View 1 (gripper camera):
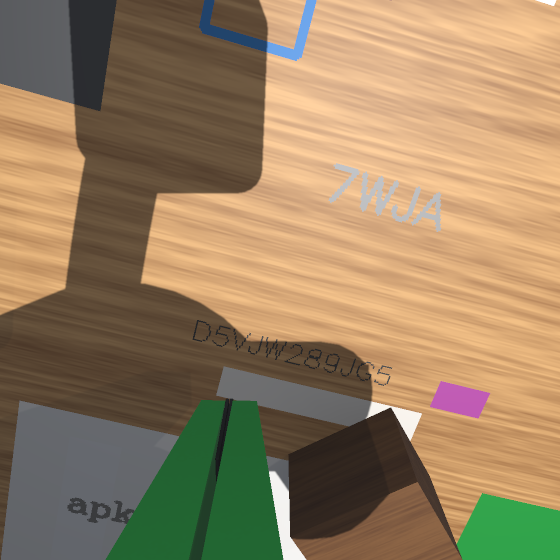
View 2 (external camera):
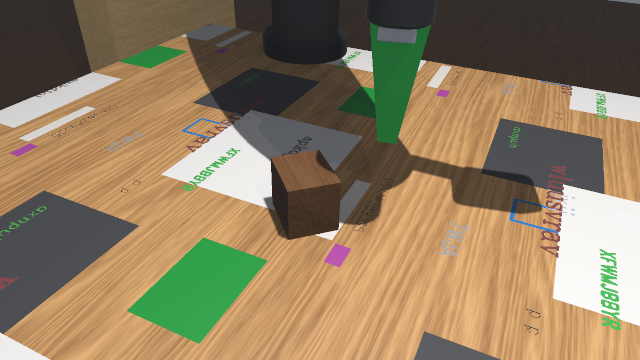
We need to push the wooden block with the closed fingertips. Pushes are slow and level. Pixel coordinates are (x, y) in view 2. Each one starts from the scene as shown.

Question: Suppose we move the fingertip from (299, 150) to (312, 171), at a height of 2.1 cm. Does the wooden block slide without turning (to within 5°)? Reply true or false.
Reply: false

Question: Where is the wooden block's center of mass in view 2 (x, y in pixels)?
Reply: (304, 193)

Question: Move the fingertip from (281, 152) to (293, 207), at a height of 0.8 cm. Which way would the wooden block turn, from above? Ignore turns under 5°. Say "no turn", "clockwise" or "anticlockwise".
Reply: anticlockwise

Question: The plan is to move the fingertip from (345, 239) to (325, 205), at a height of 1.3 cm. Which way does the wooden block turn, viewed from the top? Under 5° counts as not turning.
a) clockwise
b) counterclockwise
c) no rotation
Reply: b

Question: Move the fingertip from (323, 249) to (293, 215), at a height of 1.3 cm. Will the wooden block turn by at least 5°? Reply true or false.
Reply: true
